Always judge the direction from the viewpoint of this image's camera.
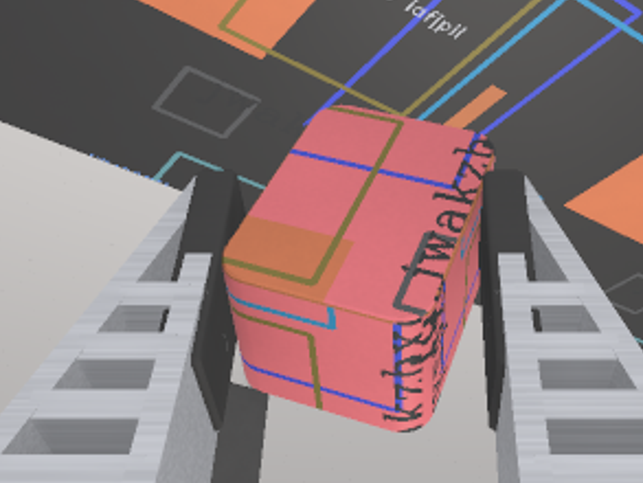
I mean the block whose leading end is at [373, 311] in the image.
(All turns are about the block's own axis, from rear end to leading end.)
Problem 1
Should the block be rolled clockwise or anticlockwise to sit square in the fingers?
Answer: Anticlockwise
